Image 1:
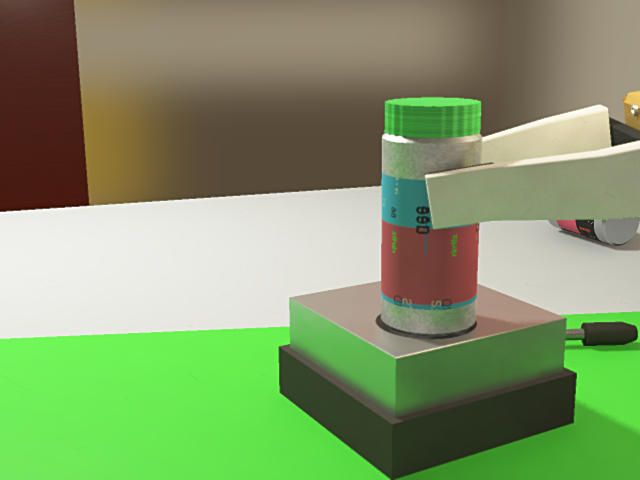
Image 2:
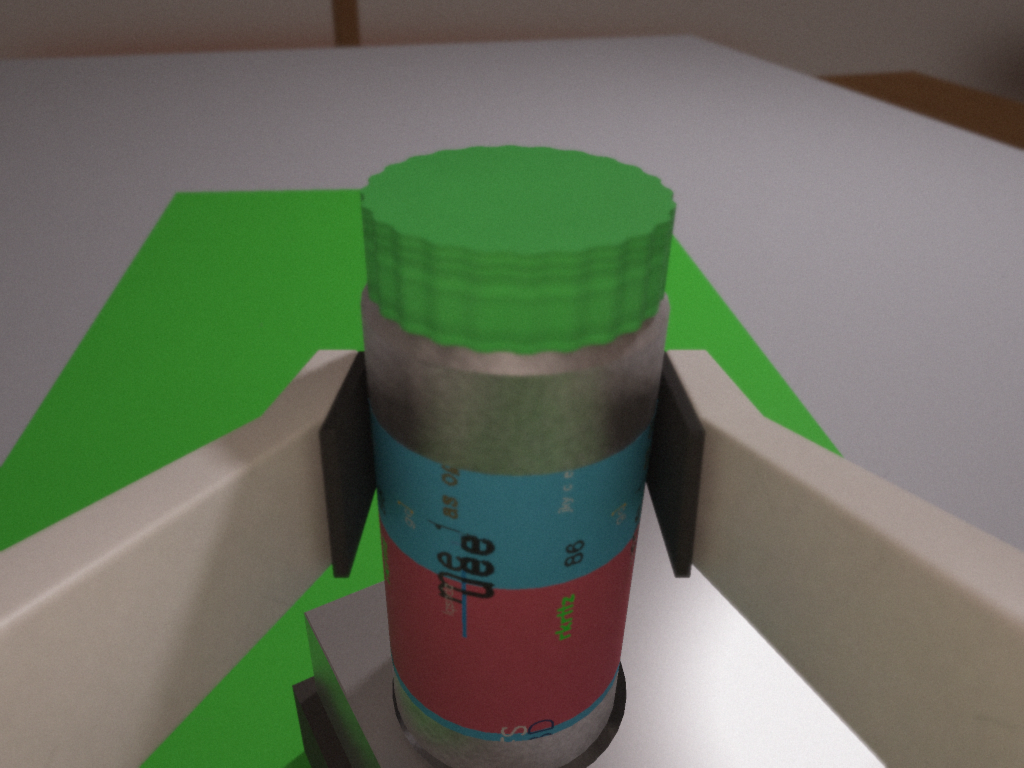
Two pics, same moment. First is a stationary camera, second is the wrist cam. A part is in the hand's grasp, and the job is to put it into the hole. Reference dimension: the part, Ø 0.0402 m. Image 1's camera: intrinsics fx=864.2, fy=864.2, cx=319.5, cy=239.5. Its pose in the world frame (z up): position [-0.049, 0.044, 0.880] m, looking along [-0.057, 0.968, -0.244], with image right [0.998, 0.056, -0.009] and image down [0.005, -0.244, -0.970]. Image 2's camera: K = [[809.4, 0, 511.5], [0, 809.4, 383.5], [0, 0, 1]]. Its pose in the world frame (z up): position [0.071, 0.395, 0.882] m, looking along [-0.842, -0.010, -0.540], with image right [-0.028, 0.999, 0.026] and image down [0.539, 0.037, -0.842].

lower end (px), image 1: [427, 321]
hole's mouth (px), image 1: [425, 321]
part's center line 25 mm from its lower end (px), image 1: [429, 265]
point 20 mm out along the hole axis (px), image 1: [426, 276]
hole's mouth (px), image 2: [509, 679]
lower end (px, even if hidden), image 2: [505, 681]
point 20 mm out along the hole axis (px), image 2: [512, 604]
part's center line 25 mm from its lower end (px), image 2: [507, 585]
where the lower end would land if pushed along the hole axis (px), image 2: [505, 682]
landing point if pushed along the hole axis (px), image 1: [427, 322]

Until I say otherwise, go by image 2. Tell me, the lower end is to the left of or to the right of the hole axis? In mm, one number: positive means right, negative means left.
-0.8

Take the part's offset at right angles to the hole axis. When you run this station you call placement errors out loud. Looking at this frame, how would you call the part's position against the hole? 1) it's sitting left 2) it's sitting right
1

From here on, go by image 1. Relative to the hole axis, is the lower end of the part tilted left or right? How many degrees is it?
0°
